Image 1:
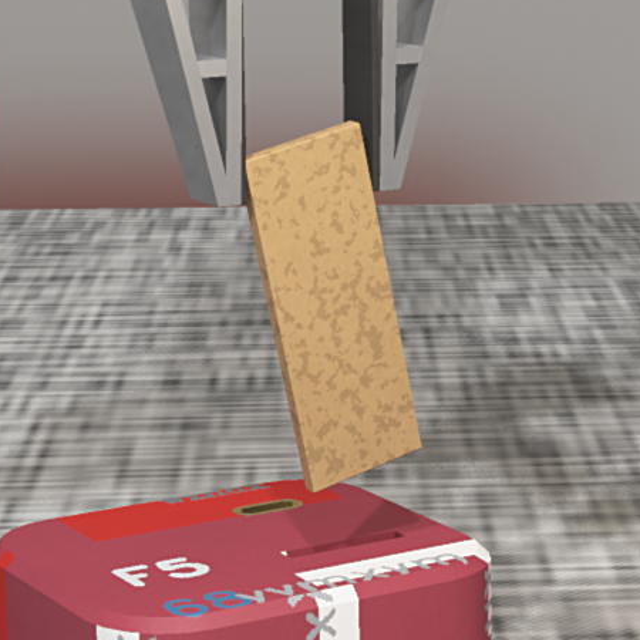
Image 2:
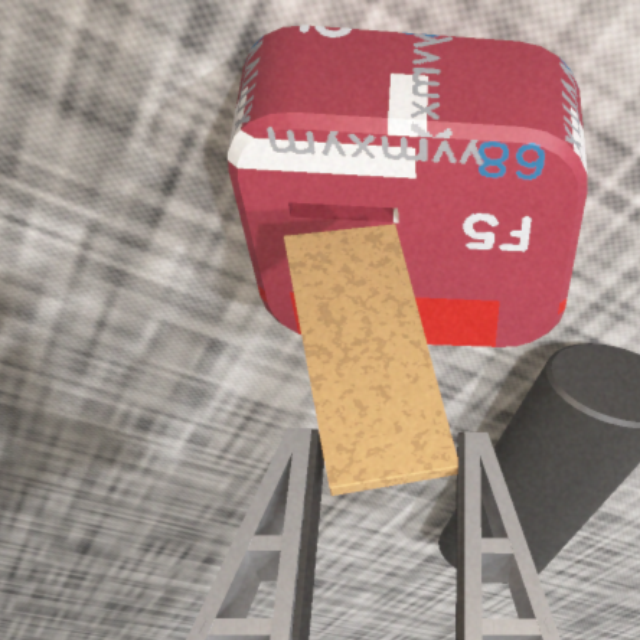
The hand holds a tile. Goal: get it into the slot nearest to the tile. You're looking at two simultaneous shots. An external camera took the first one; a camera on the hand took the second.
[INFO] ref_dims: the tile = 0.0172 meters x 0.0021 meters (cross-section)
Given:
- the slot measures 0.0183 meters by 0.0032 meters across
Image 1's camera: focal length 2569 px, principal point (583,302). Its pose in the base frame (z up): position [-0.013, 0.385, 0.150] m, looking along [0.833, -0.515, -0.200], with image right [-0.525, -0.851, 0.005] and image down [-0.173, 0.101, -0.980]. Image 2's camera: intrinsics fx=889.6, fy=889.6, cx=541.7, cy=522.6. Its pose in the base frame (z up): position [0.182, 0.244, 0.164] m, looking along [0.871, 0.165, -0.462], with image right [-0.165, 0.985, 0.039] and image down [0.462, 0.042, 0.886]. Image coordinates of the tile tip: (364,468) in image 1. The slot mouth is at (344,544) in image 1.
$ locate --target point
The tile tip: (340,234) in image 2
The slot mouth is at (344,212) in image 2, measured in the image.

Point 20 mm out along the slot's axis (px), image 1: (342,404)
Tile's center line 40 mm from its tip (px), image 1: (308,190)
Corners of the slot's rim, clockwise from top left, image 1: (280,552), (394,530), (406,536), (291,558)
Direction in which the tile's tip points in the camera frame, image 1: [0.15, 0.92, 0.35]
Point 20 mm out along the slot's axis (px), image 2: (336,303)
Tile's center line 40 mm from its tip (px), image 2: (386,439)
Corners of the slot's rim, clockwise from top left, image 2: (287,202), (397,208), (398,222), (290,217)
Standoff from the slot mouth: 1.3 cm
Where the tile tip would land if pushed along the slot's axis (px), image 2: (345,177)
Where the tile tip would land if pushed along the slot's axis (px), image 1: (365,558)

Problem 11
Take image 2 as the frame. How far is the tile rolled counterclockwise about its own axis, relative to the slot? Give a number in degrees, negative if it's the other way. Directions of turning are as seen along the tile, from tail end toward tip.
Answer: 0

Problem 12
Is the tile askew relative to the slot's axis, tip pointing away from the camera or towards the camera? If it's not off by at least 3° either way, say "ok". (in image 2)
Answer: Away

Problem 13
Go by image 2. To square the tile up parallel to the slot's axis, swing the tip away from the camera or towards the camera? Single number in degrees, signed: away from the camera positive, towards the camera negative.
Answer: -4

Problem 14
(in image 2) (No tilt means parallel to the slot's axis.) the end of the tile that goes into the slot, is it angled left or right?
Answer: left

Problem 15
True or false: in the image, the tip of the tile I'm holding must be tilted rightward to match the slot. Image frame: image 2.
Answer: True

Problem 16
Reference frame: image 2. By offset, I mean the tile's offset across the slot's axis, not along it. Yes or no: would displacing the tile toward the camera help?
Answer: No

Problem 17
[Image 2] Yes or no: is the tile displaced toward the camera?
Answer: Yes
